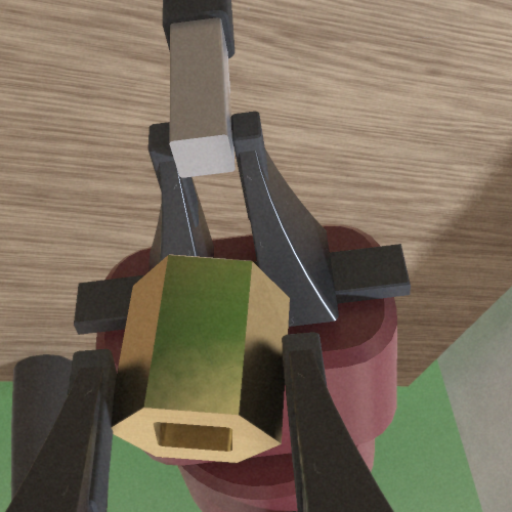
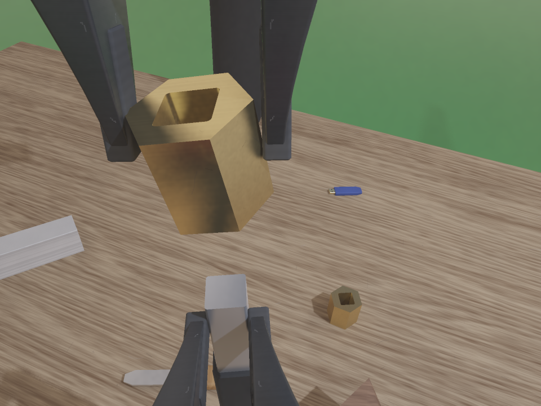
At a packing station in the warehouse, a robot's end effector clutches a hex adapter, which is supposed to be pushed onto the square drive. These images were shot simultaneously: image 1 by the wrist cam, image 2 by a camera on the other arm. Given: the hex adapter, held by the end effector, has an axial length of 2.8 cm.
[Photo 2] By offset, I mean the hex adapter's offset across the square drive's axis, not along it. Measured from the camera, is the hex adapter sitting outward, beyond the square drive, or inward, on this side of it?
Outward

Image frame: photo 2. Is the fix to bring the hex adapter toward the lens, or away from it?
Toward the lens, 2.9 mm.

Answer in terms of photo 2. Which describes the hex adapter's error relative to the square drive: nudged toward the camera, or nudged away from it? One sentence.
It's nudged away from the camera.

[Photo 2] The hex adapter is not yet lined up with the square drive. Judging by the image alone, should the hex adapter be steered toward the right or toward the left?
Toward the left

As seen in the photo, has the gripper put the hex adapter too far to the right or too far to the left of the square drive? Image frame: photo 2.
It has put it too far to the right.

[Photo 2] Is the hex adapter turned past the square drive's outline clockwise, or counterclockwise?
clockwise

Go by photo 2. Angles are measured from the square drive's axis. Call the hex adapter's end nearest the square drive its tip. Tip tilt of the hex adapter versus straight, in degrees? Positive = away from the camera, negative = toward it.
+2°

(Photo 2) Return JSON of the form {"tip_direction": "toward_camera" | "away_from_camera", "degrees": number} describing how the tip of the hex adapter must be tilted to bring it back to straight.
{"tip_direction": "toward_camera", "degrees": 2}

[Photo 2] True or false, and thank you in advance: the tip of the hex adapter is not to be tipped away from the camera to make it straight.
True

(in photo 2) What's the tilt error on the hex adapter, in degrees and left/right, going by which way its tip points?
9° right
